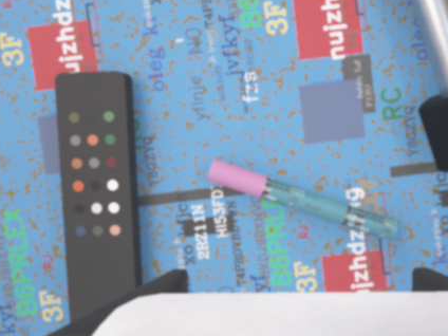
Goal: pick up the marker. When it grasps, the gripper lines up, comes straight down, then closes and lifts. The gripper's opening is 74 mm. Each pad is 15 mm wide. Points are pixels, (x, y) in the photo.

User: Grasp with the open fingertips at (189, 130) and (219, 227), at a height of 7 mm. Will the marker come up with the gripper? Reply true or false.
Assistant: false
